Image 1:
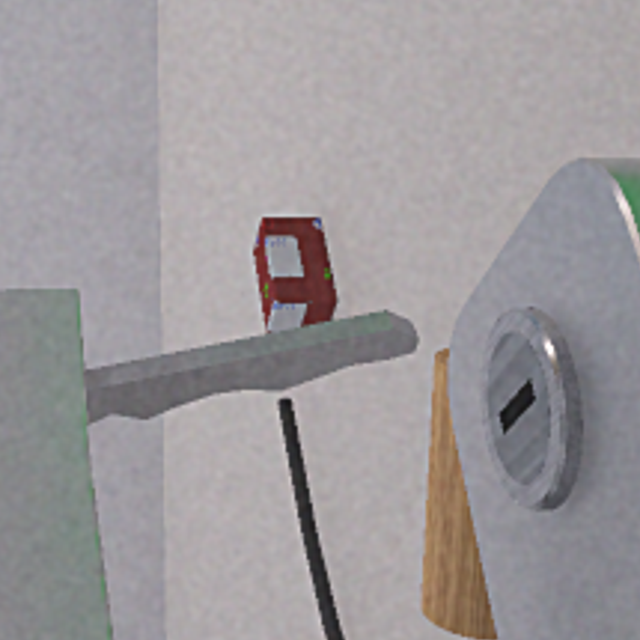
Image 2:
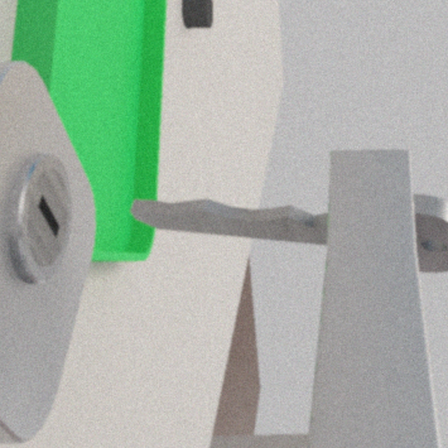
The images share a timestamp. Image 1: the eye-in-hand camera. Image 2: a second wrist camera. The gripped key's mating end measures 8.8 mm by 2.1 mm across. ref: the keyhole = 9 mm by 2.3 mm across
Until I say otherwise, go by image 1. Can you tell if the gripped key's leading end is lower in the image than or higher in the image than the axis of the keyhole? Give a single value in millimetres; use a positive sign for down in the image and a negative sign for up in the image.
-6.7
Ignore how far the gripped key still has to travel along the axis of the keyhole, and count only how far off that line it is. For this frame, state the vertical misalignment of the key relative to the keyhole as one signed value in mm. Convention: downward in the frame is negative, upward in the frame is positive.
+6.7 mm
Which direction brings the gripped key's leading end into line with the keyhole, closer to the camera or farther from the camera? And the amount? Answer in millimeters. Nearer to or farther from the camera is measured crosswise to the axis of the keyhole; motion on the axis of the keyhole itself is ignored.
Farther, 3.2 mm
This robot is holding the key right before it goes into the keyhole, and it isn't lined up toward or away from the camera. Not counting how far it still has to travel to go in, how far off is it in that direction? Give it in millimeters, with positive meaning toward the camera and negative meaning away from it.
+3.2 mm
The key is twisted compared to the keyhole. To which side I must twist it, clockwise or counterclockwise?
Clockwise
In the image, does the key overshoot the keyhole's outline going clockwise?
No.
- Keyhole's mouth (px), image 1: x=517, y=406
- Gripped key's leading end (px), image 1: x=413, y=336
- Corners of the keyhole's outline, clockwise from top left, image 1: x=530, y=377, x=536, y=399, x=504, y=435, x=499, y=413
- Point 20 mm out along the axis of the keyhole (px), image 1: x=314, y=405
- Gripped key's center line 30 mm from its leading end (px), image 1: x=111, y=397
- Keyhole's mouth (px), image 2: x=49, y=216
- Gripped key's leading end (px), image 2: x=134, y=209
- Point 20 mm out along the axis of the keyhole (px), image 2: x=180, y=213
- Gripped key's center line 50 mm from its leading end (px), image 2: x=441, y=237
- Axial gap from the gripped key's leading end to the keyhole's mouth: 10.9 mm
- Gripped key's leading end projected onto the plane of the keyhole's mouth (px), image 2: x=67, y=210
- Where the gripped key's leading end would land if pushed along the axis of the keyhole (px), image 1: x=526, y=337
